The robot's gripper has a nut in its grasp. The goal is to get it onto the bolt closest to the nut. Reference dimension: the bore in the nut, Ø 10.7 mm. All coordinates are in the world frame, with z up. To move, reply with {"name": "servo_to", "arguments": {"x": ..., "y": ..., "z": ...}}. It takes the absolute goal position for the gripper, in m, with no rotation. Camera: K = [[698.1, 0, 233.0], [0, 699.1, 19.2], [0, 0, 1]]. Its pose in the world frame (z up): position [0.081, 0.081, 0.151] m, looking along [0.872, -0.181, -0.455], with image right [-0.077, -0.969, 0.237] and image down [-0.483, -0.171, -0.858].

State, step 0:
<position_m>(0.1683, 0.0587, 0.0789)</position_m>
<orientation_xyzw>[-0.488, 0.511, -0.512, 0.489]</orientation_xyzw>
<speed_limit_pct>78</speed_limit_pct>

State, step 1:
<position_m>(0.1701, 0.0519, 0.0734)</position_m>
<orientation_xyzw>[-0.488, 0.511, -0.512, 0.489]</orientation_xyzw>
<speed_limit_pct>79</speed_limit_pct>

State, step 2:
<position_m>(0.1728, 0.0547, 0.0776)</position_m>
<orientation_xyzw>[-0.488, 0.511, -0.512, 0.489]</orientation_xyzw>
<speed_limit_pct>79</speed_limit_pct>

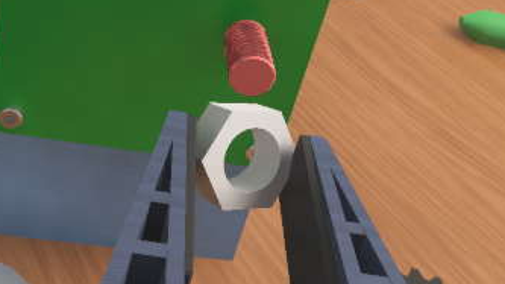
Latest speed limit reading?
79%
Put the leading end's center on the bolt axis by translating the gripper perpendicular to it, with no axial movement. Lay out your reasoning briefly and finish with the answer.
Now at (0.1728, 0.0547, 0.0776)
Move by (0.0000, -0.0068, 0.0003)
x: 0.1728 + 0.0000 = 0.1728
y: 0.0547 - 0.0068 = 0.0479
z: 0.0776 + 0.0003 = 0.0779
Answer: {"name": "servo_to", "arguments": {"x": 0.1728, "y": 0.0479, "z": 0.0779}}
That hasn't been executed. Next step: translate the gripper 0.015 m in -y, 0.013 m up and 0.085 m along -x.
{"name": "servo_to", "arguments": {"x": 0.0878, "y": 0.0397, "z": 0.0906}}
